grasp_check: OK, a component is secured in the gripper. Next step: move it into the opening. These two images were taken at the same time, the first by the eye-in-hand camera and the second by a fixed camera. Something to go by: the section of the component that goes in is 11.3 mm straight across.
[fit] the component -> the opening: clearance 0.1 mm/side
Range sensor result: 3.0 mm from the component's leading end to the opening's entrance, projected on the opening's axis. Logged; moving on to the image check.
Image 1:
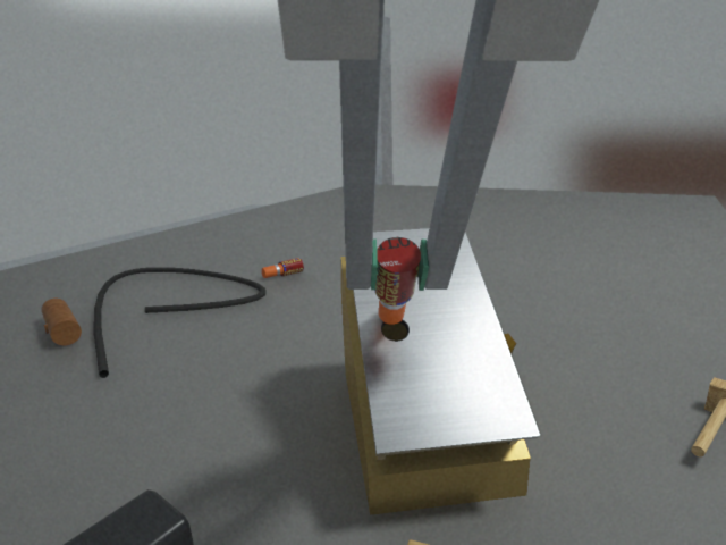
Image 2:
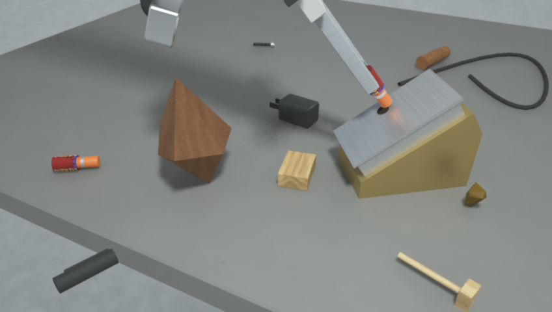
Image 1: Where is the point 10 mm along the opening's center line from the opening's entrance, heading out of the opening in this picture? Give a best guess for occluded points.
(397, 316)
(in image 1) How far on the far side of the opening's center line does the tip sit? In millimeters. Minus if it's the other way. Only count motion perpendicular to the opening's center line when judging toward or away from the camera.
6
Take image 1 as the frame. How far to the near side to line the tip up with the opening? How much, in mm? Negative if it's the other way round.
6
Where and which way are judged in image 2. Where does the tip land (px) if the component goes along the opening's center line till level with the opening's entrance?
(388, 105)
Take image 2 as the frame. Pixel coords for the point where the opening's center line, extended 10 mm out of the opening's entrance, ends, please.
(378, 102)
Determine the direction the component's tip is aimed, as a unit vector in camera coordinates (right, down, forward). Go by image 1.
[0.00, 0.57, 0.82]
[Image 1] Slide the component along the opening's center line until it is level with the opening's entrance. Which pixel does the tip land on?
(390, 317)
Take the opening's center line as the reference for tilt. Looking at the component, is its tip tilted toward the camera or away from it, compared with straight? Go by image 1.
away
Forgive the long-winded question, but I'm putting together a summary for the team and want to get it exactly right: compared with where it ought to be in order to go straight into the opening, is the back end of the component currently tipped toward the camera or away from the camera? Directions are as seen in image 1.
Toward
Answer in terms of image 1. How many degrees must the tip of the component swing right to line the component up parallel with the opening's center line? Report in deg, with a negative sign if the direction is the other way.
-1
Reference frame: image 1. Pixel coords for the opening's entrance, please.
(395, 329)
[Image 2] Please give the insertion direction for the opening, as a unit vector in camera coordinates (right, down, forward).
[0.54, 0.63, 0.56]
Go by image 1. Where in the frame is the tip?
(391, 313)
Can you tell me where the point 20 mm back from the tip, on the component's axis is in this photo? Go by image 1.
(394, 288)
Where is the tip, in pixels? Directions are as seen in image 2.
(387, 103)
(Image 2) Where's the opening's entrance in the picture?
(382, 109)
